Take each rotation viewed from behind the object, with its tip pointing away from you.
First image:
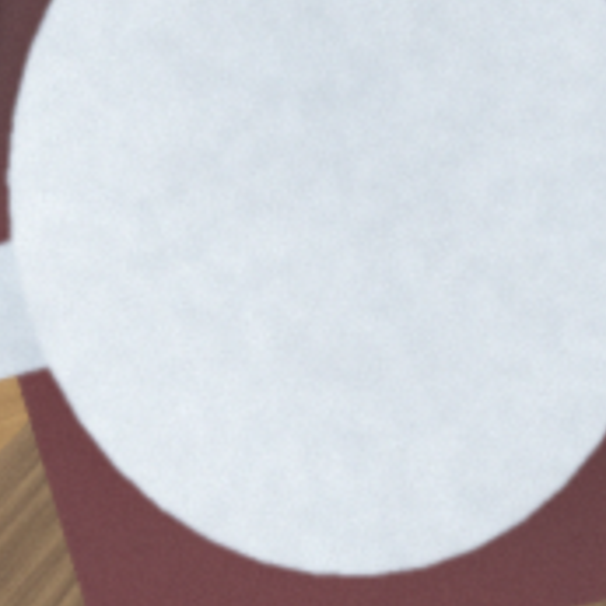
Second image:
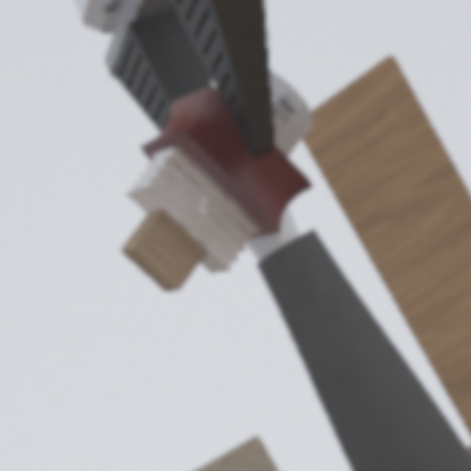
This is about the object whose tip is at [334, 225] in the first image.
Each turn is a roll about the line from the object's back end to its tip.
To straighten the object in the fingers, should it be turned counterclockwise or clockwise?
Clockwise
